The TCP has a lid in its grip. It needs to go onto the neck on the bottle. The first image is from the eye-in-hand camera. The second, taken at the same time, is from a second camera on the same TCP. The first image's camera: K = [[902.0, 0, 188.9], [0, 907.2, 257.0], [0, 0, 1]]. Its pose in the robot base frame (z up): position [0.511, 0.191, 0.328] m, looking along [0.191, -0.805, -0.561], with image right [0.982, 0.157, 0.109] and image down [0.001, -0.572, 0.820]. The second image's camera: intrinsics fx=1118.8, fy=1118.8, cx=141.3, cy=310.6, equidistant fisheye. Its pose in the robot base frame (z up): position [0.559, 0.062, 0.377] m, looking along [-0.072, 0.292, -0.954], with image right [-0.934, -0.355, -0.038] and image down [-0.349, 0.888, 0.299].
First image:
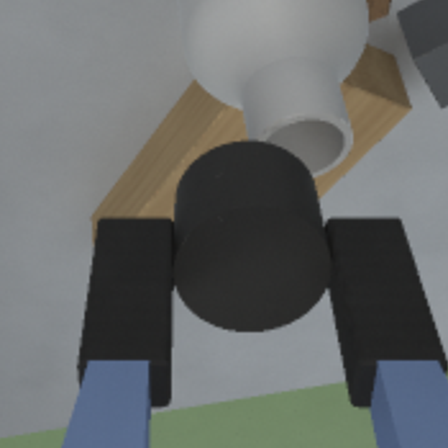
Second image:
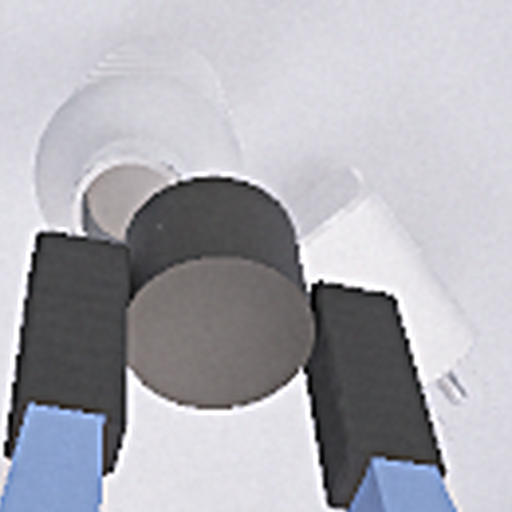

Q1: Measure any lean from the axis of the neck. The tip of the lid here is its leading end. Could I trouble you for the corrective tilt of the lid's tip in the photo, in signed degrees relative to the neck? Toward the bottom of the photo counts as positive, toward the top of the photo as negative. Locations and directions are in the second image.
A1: +20°

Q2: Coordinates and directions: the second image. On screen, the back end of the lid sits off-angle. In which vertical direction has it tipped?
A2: Down

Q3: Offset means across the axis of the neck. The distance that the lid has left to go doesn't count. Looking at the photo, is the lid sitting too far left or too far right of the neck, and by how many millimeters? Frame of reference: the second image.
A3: Too far right, 9.9 mm

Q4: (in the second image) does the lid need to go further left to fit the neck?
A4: yes

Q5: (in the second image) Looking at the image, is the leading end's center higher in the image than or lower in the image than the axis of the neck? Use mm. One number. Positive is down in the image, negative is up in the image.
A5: 2.3

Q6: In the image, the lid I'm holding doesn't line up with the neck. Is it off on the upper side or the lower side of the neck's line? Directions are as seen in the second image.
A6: lower

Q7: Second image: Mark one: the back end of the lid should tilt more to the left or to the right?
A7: left

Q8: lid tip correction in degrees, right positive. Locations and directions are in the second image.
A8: 2
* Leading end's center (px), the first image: (245, 202)
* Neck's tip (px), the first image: (302, 149)
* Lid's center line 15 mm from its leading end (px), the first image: (251, 265)
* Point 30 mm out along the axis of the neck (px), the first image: (343, 319)
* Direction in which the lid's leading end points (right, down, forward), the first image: [0.00, -0.60, 0.80]
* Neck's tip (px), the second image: (130, 213)
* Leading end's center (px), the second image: (210, 250)
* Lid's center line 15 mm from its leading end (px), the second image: (217, 328)
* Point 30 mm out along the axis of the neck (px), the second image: (116, 277)
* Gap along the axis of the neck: 9.3 mm
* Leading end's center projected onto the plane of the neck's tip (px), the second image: (208, 232)
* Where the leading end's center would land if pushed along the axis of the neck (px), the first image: (237, 153)

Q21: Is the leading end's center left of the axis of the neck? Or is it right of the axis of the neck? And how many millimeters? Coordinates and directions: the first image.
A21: Left, 9.9 mm

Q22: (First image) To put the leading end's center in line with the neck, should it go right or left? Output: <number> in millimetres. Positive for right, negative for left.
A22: 9.9
